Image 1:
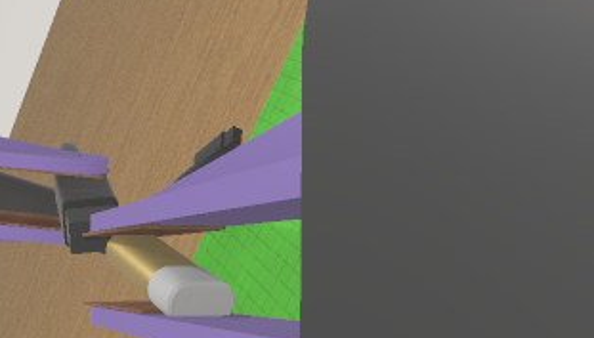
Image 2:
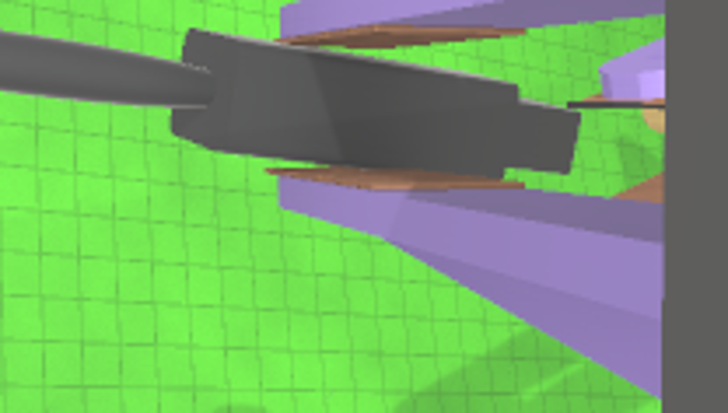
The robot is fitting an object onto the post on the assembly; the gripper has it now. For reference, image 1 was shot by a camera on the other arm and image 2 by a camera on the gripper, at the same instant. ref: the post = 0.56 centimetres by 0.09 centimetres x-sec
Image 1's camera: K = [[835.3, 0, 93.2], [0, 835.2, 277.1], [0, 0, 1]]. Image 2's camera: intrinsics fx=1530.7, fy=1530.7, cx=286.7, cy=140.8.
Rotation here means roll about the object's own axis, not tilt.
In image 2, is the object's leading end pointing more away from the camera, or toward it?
away
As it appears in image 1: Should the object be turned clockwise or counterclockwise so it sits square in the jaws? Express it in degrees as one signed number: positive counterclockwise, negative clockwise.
-9
